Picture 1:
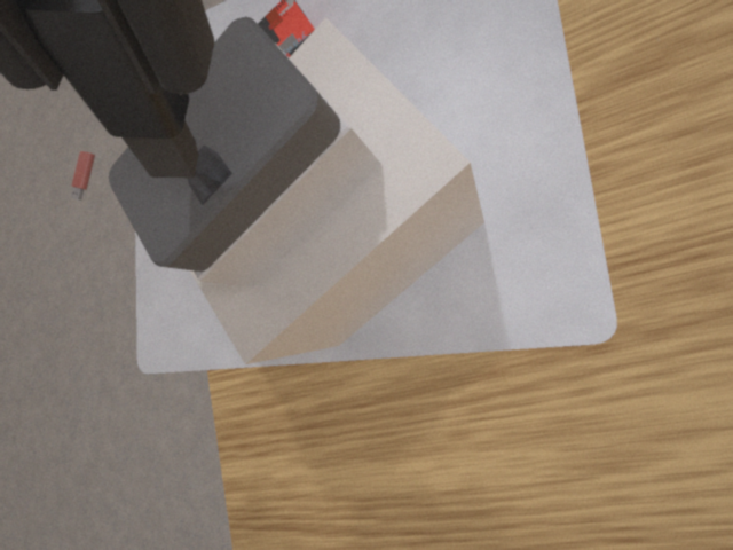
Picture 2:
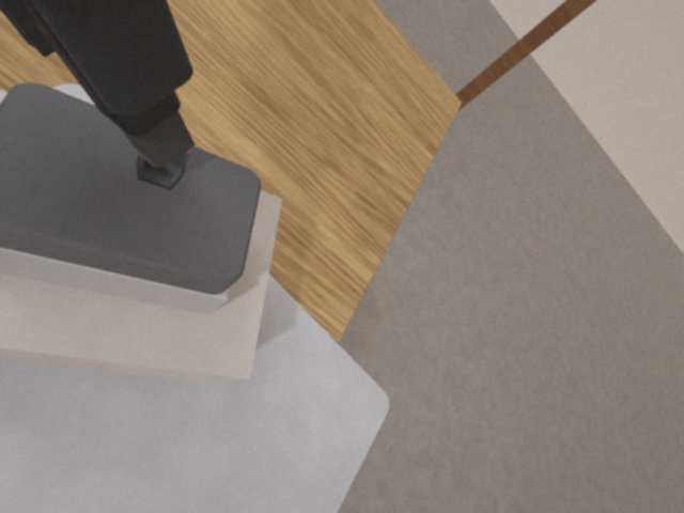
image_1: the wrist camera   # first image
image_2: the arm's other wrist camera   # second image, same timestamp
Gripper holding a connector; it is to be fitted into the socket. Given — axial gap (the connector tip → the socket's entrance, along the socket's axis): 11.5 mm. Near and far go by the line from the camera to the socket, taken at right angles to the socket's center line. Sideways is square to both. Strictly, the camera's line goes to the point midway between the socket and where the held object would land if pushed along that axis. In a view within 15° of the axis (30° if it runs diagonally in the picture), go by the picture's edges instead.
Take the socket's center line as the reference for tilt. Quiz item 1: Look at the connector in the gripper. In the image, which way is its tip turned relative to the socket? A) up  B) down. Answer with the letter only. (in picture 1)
B
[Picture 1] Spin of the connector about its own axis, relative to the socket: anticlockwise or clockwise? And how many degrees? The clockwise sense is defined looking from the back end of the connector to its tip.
clockwise, 35°
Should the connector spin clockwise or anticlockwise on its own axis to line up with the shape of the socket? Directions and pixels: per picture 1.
anticlockwise
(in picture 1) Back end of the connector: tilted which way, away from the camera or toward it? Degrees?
Toward the camera, 13°
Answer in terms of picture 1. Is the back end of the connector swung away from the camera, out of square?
No
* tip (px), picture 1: (177, 159)
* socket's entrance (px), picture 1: (205, 172)
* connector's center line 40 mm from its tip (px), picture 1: (101, 32)
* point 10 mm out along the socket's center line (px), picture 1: (181, 161)
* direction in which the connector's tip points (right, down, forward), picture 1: [-0.05, 0.40, 0.92]
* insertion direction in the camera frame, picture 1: [0.35, 0.09, 0.93]
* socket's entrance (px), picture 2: (161, 165)
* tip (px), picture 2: (165, 148)
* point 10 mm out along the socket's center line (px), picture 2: (165, 150)
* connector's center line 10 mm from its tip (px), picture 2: (152, 126)
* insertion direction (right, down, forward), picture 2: [-0.53, 0.31, 0.79]
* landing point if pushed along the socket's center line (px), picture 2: (161, 165)
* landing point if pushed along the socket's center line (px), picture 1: (204, 171)
